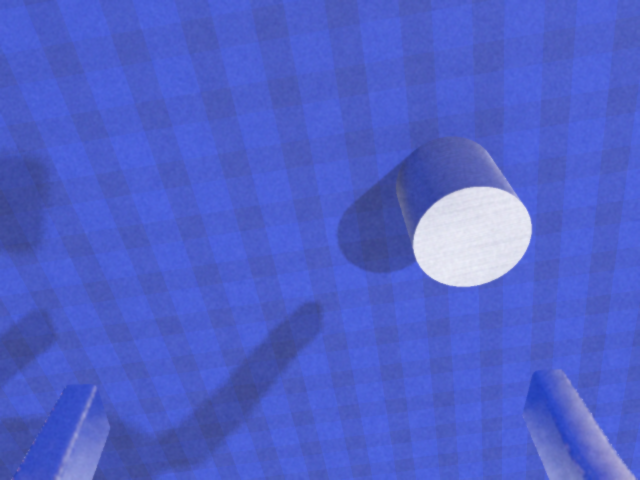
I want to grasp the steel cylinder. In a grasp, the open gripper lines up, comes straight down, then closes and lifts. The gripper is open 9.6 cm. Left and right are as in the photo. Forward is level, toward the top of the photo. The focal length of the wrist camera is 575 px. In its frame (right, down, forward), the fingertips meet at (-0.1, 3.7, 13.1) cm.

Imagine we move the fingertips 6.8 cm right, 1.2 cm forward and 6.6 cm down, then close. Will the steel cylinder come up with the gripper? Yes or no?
Yes

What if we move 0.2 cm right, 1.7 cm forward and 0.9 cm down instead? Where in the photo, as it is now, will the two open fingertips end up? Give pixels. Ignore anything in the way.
(107, 325) and (535, 312)

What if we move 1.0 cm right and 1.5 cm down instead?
(162, 359) and (546, 347)

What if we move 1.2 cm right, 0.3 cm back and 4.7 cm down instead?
(193, 291) and (514, 282)

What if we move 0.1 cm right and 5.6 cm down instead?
(160, 267) and (471, 258)

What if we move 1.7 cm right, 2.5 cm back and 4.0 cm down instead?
(215, 364) and (524, 355)
